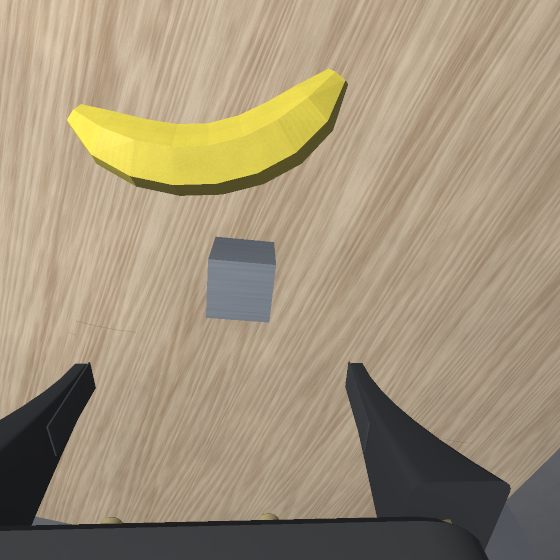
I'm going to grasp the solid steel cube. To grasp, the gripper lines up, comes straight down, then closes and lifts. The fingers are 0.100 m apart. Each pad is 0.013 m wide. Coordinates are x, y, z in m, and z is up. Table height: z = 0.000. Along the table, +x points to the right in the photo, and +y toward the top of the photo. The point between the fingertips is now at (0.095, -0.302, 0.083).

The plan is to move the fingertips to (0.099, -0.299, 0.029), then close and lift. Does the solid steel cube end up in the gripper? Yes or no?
Yes
